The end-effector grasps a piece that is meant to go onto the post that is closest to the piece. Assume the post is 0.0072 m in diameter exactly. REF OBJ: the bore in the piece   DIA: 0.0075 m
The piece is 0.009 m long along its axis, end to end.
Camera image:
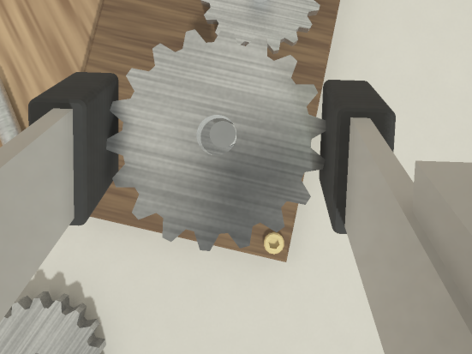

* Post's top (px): (222,134)
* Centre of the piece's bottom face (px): (219,136)
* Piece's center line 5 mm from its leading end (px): (217,135)
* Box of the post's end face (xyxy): [209, 121, 235, 147]
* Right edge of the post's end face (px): (235,134)
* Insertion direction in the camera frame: [0.00, 0.16, 0.99]
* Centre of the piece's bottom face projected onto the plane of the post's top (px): (228,136)
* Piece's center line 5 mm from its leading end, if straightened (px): (217,136)

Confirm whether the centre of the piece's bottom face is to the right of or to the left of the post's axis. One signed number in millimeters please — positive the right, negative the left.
1.6

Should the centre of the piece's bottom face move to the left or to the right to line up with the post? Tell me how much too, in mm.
Left, 1.6 mm

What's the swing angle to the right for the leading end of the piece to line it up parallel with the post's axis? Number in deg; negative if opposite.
0
